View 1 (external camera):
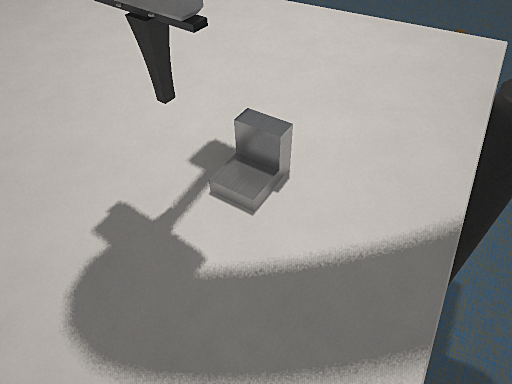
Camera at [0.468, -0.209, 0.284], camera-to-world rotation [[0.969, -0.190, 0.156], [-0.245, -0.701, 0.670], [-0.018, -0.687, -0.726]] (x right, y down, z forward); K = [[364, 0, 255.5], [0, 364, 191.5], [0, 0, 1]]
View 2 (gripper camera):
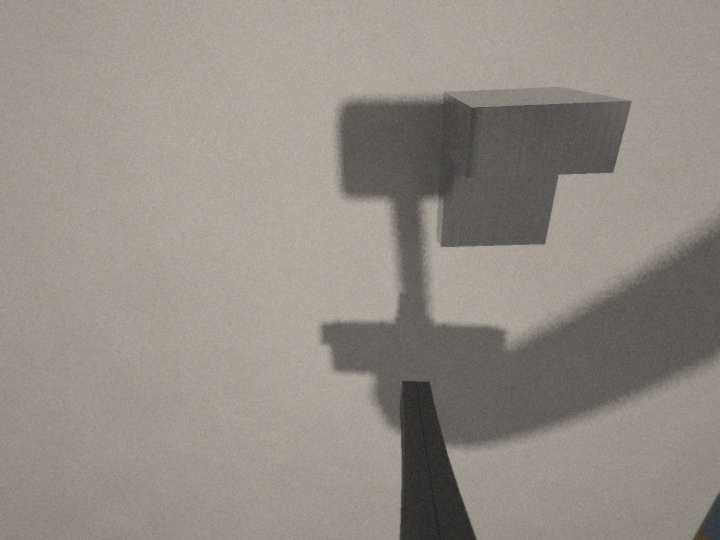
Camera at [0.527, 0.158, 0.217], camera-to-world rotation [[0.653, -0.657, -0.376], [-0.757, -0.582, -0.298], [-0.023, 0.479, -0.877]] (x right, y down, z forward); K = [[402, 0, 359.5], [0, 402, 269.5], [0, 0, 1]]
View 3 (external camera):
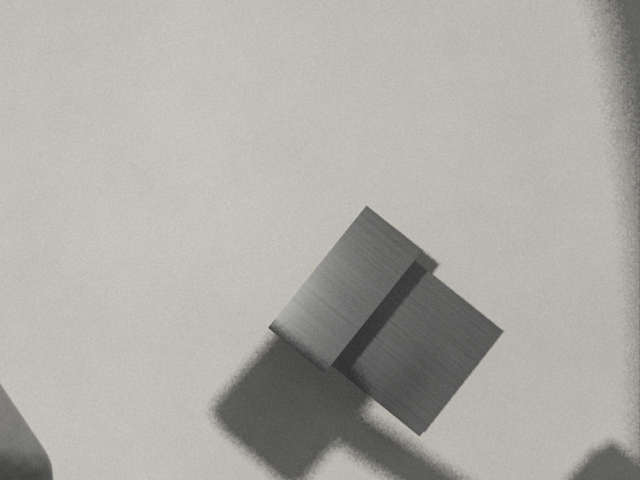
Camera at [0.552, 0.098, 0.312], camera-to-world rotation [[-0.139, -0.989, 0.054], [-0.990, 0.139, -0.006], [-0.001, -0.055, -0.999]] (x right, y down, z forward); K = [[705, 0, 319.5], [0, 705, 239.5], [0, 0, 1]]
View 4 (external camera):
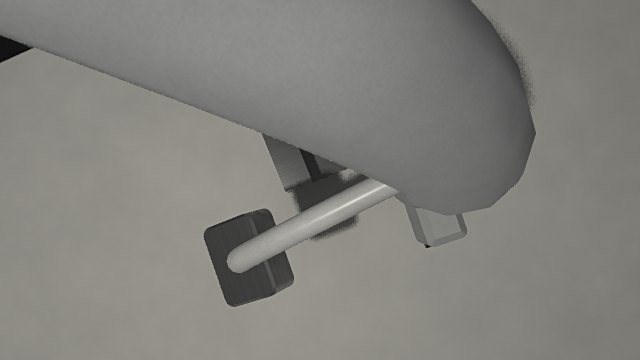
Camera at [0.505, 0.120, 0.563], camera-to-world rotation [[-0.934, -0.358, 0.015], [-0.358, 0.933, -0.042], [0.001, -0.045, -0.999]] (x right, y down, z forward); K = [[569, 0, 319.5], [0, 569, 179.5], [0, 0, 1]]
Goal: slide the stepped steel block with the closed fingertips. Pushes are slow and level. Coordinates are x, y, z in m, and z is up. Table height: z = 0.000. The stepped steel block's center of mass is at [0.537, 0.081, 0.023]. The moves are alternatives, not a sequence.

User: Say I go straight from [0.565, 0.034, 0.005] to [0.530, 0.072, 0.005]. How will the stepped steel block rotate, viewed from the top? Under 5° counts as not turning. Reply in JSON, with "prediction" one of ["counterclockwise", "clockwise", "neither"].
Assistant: {"prediction": "clockwise"}

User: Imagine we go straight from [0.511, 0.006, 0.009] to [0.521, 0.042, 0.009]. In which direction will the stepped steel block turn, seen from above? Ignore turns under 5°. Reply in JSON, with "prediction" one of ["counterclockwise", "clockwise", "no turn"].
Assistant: {"prediction": "no turn"}

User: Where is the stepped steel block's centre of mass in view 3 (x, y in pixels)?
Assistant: [368, 308]

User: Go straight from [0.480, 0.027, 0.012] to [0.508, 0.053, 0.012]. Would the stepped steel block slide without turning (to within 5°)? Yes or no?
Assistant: Yes

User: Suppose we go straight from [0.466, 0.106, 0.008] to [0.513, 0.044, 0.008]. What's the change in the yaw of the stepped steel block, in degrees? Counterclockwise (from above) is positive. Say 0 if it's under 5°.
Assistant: 42

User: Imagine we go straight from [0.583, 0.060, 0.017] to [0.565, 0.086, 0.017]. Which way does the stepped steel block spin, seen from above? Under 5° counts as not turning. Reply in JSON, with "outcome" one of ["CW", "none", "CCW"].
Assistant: {"outcome": "CCW"}

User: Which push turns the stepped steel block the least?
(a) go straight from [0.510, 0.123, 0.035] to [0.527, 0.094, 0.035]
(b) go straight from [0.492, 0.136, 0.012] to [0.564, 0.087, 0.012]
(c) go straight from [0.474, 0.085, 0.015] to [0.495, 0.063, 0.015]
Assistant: (a)

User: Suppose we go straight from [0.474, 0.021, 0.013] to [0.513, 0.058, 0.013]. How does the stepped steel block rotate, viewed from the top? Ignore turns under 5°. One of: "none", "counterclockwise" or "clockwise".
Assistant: none
